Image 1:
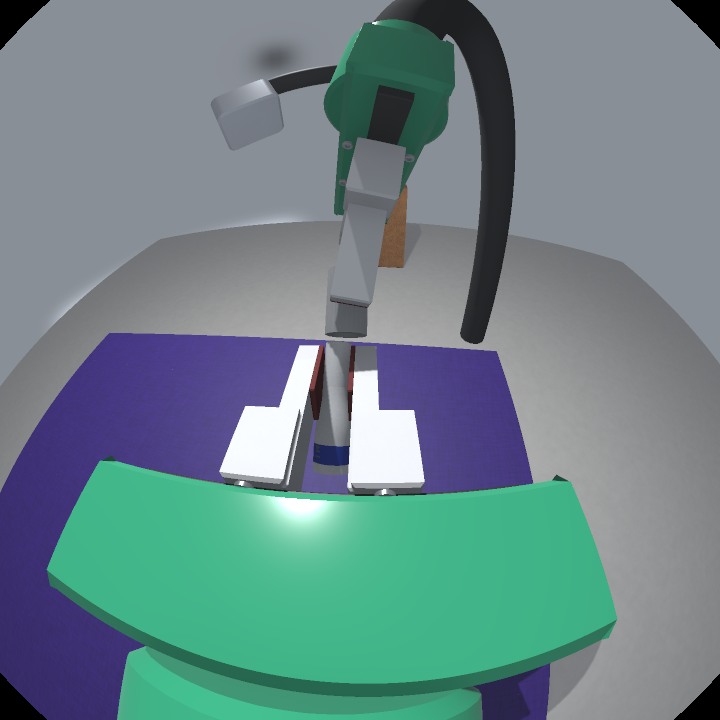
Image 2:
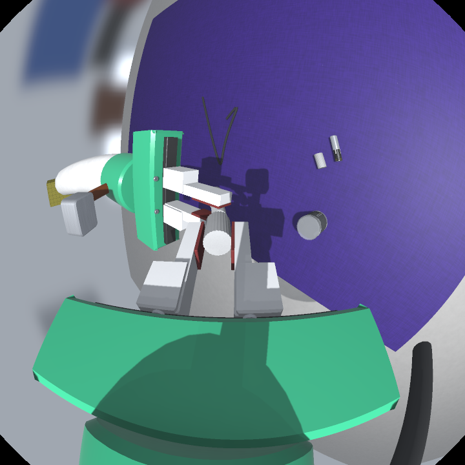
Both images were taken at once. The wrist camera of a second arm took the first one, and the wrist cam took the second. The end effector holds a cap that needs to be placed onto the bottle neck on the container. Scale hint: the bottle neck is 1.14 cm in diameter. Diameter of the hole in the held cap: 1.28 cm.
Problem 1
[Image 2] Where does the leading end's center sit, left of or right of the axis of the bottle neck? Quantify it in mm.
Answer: 2.0 mm left
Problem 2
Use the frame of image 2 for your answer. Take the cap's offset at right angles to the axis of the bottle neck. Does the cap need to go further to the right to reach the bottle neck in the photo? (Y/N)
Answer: Y
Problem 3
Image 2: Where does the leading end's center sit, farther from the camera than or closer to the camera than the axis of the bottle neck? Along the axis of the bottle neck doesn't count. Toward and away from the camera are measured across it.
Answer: Farther
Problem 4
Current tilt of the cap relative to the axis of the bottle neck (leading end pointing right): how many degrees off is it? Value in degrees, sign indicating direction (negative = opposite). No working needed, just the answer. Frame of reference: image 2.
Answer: 4.4
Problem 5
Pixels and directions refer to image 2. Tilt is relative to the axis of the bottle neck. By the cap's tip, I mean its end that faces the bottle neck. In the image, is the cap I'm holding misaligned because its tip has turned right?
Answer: Yes
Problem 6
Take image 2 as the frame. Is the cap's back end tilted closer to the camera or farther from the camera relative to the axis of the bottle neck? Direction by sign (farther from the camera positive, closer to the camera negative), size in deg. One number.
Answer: -2.8
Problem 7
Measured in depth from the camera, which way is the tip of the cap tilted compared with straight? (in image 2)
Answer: Away from the camera
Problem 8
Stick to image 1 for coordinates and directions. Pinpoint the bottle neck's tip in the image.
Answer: (339, 343)
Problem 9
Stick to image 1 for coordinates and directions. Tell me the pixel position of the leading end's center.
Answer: (345, 335)
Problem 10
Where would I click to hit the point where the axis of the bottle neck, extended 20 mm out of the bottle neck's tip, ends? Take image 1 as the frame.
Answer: (342, 300)
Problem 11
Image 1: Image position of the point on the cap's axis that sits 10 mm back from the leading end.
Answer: (346, 312)
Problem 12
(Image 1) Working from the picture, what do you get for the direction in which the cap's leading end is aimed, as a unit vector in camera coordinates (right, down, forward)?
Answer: [-0.03, 1.00, -0.06]
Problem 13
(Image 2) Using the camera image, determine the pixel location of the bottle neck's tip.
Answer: (219, 217)
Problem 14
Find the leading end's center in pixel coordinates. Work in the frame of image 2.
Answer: (217, 223)
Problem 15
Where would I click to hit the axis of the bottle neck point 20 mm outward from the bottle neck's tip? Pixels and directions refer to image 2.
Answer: (222, 230)
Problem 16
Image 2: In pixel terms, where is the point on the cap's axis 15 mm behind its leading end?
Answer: (217, 232)
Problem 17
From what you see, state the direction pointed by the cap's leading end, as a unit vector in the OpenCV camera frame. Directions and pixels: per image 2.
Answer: [-0.06, -0.48, 0.88]
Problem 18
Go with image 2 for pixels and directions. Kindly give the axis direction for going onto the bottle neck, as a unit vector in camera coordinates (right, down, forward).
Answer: [-0.14, -0.51, 0.85]
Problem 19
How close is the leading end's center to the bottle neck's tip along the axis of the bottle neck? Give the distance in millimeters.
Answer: 3.7 mm
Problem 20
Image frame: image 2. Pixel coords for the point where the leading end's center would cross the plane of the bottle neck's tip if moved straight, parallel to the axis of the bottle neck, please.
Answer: (217, 220)
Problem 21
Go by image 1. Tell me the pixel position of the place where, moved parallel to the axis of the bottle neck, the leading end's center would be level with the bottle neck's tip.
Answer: (345, 343)
